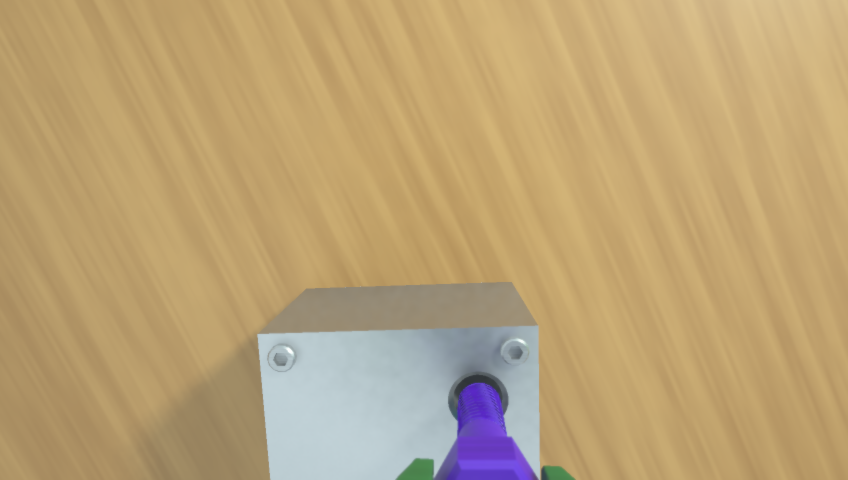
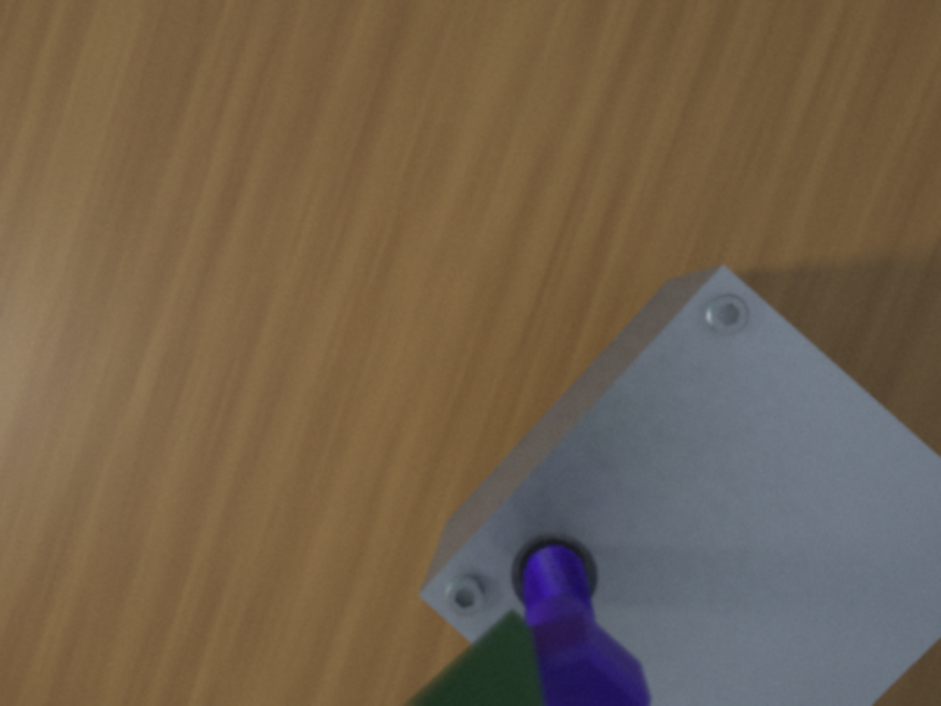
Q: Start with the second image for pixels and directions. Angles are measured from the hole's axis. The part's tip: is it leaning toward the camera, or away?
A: toward
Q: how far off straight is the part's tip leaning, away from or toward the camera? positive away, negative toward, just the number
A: -3°
